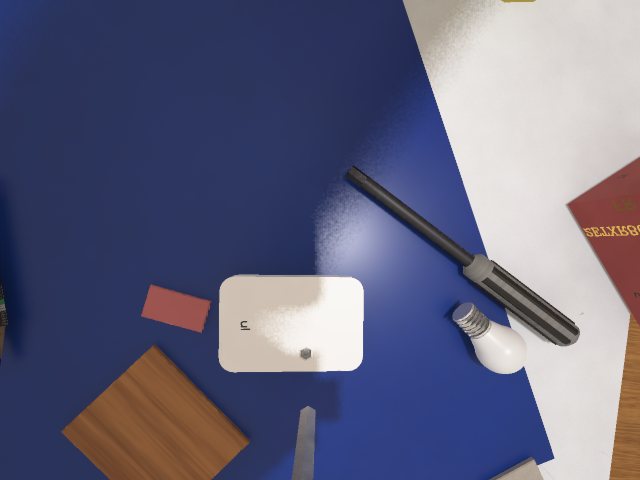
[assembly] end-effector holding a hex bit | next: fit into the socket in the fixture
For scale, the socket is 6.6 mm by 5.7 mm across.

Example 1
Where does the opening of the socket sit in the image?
(305, 353)

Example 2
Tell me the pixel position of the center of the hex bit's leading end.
(308, 413)

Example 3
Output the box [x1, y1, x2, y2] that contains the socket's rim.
[300, 348, 311, 359]

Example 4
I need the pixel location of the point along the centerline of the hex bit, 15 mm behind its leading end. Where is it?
(305, 440)

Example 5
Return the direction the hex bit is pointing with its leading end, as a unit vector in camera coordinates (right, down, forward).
[0.00, 0.00, 1.00]

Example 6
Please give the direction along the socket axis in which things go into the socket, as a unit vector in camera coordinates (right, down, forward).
[-0.06, 0.00, 1.00]

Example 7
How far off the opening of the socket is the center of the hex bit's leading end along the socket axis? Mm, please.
57 mm

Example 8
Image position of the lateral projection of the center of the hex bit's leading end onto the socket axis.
(306, 410)

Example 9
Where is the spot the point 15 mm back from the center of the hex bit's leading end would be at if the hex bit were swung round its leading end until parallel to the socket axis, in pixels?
(308, 440)

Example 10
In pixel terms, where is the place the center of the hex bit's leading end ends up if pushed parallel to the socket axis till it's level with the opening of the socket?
(306, 355)

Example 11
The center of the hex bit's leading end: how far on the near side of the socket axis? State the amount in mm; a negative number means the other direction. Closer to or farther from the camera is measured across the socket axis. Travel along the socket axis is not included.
-1

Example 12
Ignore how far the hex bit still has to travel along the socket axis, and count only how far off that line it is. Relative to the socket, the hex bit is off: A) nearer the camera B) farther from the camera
B

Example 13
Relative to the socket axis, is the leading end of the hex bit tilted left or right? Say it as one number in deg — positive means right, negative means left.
3

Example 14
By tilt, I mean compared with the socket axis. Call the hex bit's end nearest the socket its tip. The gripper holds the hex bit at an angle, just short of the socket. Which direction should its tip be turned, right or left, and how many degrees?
Left, 3 degrees

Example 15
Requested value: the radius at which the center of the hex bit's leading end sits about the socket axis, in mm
1
